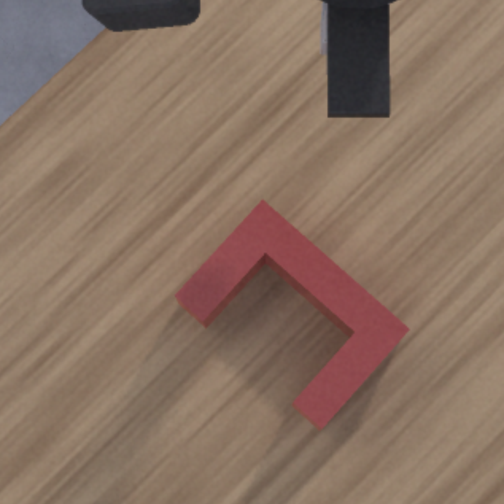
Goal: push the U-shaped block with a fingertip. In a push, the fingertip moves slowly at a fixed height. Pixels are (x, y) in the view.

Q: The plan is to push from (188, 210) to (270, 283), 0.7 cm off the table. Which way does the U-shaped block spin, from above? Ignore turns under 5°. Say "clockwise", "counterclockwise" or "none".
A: none
